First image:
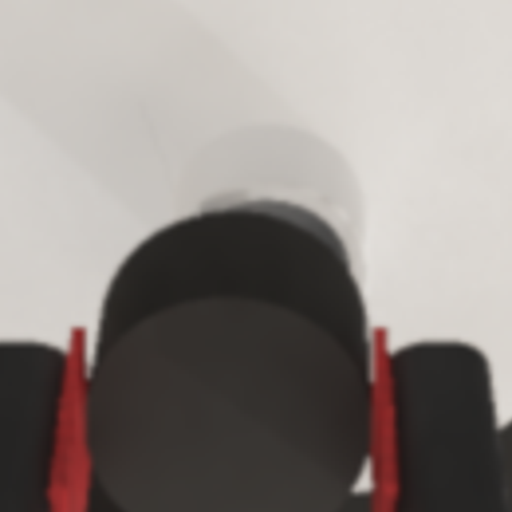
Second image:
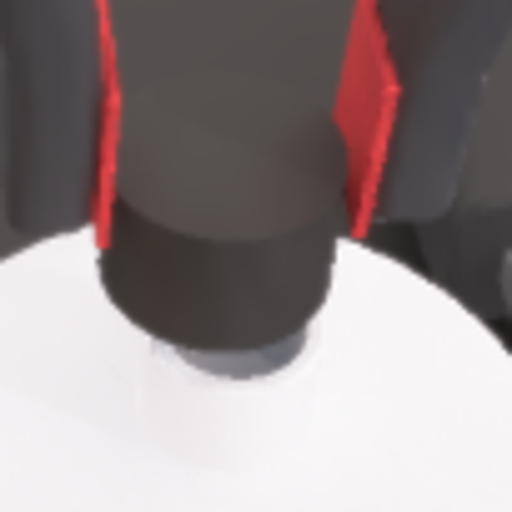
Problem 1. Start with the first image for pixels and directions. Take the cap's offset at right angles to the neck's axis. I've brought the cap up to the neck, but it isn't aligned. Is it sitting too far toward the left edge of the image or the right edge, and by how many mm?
The left edge, 2.5 mm
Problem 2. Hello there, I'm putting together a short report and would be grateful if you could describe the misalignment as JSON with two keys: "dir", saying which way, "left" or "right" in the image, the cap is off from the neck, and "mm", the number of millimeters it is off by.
{"dir": "left", "mm": 2.5}
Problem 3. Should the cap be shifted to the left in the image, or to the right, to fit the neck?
It should be shifted to the right.
